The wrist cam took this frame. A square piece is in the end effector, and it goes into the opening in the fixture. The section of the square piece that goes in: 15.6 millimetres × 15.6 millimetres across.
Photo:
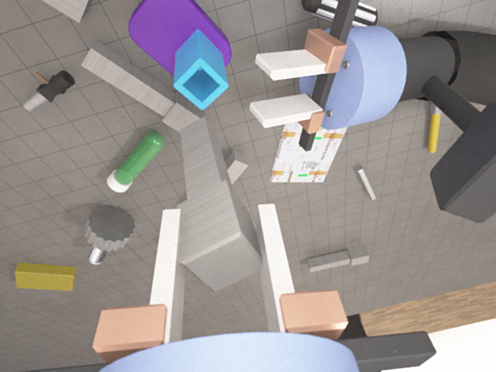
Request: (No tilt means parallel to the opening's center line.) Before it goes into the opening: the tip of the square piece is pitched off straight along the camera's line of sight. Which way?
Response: Away from the lens

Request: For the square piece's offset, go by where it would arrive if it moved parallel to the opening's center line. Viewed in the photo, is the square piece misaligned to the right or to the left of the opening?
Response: Left

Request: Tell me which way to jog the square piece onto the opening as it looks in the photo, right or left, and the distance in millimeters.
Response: Right, 3 millimeters

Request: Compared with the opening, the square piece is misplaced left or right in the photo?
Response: Left

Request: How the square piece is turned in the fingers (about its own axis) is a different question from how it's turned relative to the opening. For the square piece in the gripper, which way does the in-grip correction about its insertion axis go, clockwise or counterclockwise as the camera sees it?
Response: clockwise

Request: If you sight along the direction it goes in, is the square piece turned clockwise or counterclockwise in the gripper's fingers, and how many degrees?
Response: Counterclockwise, 27 degrees

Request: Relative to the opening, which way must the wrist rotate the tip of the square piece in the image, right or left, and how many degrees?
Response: Right, 4 degrees

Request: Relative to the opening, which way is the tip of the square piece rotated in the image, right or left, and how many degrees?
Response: Left, 4 degrees

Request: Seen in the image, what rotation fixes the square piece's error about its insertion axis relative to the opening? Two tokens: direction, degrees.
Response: anticlockwise 17

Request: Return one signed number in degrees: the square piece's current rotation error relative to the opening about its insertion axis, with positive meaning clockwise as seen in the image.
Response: 17

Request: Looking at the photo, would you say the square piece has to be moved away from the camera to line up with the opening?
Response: No
